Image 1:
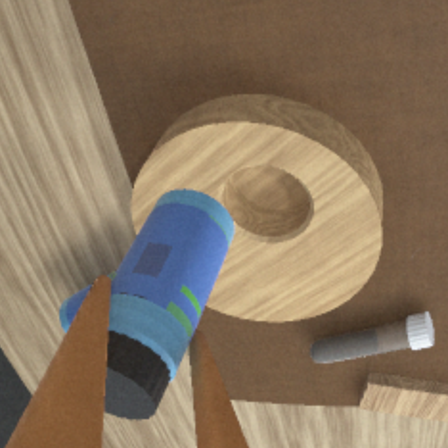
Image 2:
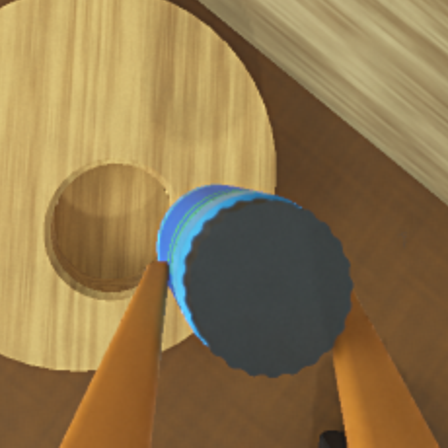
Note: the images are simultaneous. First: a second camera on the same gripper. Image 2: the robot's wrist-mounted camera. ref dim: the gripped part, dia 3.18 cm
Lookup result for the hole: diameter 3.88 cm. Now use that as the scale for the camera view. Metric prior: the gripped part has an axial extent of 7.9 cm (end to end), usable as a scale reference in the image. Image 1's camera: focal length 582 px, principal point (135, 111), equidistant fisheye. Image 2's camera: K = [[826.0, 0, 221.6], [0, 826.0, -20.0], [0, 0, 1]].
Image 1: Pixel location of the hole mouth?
(265, 205)

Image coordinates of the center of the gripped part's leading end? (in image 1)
(195, 218)

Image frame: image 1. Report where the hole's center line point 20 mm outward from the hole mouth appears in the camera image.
(255, 235)

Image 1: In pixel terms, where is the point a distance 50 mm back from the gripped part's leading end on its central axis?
(145, 319)

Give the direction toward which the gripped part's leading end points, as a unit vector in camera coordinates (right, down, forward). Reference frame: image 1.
[0.39, -0.52, 0.76]

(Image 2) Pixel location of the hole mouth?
(114, 228)

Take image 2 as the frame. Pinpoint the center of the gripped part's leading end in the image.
(214, 244)

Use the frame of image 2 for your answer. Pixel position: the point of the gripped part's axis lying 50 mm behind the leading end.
(245, 267)

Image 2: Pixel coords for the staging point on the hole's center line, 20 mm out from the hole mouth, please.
(115, 238)

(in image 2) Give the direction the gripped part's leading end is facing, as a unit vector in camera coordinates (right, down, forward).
[-0.14, 0.21, 0.97]

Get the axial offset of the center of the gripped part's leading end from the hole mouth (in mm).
34.5 mm

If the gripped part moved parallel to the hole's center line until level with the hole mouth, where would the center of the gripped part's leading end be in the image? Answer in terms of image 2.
(200, 225)

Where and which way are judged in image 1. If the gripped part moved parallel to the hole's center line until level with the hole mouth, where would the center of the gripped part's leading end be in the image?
(217, 167)

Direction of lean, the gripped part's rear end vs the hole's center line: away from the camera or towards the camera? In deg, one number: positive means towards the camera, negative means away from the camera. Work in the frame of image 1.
-3.5

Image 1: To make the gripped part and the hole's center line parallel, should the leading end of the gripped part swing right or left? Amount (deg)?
Left, 1.3 deg

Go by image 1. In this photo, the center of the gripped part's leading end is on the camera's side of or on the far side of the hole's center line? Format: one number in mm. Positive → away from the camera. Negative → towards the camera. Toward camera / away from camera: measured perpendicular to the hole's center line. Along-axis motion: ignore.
-10.6

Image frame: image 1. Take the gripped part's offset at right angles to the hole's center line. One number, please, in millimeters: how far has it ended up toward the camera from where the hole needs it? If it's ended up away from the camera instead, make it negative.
+10.6 mm
